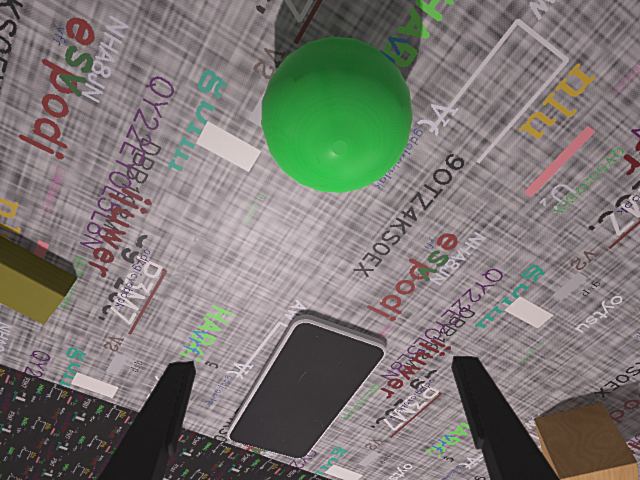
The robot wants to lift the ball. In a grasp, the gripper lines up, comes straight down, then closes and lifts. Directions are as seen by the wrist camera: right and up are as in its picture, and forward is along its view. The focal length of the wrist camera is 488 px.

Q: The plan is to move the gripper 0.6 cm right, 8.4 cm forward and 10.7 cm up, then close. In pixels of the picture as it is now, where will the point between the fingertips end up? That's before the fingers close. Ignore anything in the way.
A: (335, 77)

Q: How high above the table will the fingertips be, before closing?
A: 4.5 cm

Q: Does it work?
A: No.
